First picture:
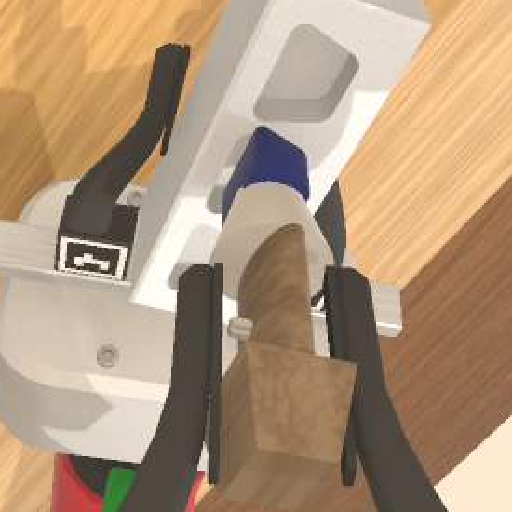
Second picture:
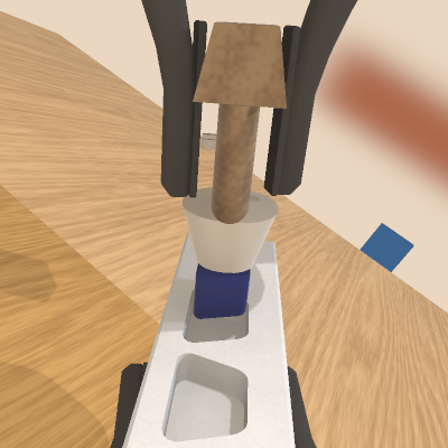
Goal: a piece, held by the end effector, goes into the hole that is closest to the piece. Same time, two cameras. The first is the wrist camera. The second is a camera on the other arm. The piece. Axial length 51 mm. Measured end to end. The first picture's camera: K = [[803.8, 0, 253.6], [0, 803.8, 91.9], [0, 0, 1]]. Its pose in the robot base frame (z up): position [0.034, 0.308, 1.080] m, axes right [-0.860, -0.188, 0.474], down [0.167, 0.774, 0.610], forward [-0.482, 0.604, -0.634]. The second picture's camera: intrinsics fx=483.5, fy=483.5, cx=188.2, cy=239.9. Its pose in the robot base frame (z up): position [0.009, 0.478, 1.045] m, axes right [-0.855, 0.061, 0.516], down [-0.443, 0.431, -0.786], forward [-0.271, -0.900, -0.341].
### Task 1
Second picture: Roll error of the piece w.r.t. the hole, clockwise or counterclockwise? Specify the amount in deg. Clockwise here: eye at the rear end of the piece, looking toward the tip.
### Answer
0°
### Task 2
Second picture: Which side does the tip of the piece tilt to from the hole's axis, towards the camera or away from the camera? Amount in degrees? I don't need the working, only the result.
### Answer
0°
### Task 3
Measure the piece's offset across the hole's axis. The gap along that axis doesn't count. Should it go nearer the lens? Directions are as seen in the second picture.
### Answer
Yes
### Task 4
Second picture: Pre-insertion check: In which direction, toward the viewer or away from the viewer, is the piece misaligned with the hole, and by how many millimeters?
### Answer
Away from the viewer, 4.5 mm
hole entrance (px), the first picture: [254, 181]
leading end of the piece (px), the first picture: [266, 167]
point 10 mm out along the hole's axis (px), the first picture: [255, 227]
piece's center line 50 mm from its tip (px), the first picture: [278, 476]
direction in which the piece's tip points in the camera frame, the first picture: [-0.01, -0.62, 0.79]
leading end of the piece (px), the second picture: [221, 298]
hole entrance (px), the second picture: [217, 314]
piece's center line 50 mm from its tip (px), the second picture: [246, 27]
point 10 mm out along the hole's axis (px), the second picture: [222, 269]
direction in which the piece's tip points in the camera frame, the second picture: [-0.05, 0.90, 0.43]
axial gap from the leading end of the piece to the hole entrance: 1.0 mm
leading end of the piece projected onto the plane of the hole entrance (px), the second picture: [220, 302]
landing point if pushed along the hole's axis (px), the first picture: [266, 163]
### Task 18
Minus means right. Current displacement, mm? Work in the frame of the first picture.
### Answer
-2.0 mm
